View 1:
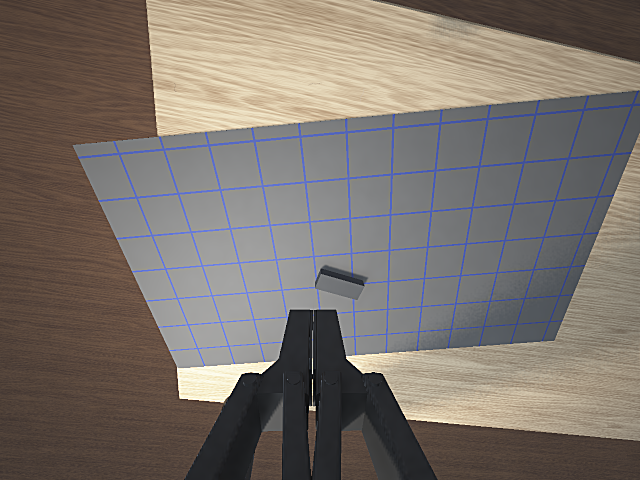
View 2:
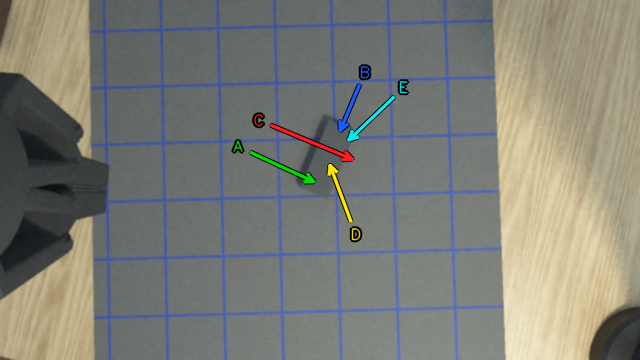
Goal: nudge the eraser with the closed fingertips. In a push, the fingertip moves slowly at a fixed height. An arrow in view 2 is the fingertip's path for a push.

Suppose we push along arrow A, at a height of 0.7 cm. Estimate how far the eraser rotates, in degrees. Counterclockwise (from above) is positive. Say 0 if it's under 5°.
30
